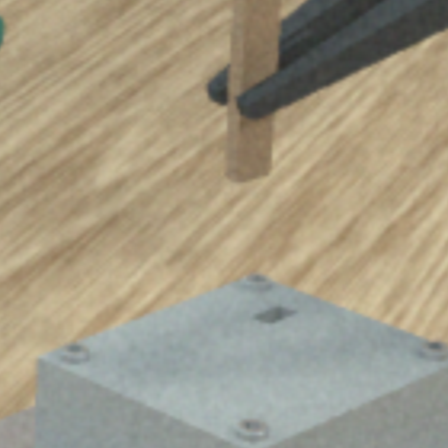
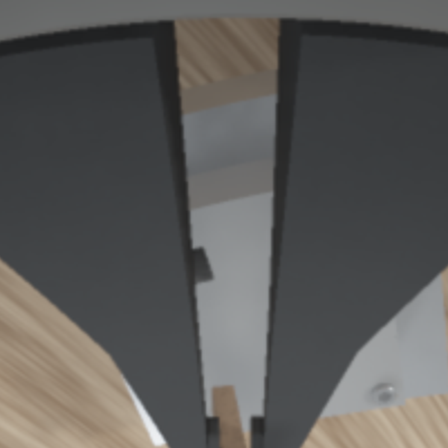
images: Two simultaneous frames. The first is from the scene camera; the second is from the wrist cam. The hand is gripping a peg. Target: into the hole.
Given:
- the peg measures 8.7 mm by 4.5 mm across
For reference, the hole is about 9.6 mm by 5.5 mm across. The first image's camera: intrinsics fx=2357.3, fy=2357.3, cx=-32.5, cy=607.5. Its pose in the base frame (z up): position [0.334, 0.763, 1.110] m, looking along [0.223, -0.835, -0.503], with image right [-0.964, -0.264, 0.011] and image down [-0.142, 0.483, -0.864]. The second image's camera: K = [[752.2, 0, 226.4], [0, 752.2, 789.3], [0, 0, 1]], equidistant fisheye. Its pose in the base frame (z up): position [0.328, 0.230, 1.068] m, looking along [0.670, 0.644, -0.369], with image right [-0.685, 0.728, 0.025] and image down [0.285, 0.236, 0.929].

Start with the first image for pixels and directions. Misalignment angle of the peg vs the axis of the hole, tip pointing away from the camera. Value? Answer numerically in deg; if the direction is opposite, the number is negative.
8

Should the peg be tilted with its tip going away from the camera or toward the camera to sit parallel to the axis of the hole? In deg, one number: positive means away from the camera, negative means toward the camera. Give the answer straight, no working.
-8
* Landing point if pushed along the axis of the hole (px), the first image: (236, 333)
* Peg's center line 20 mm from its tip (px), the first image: (252, 86)
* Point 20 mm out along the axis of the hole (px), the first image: (281, 227)
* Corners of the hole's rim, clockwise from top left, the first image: (250, 317), (279, 305), (298, 312), (269, 324)
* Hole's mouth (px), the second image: (197, 265)
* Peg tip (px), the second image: (222, 399)

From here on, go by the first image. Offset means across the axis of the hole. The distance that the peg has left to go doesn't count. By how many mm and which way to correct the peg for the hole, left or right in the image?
8 mm right

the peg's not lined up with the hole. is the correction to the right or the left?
to the right

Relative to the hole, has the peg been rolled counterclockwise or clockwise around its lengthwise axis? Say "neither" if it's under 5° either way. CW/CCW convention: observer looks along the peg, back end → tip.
Clockwise

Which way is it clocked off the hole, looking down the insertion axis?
Clockwise
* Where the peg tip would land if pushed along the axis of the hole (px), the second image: (219, 311)
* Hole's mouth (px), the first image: (274, 315)
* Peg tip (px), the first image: (247, 176)
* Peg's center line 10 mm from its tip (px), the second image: (229, 434)

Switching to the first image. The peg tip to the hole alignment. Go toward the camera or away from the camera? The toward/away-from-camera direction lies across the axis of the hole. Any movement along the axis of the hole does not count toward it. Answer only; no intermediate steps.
Away

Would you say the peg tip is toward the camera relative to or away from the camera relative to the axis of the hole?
Toward
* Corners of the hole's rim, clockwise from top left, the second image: (179, 251), (203, 245), (215, 279), (191, 285)
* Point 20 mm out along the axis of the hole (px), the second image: (197, 309)

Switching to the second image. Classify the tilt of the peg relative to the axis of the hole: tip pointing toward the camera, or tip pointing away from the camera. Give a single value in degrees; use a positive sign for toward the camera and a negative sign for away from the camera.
6

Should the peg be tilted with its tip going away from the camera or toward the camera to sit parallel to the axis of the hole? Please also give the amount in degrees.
Away, 6°
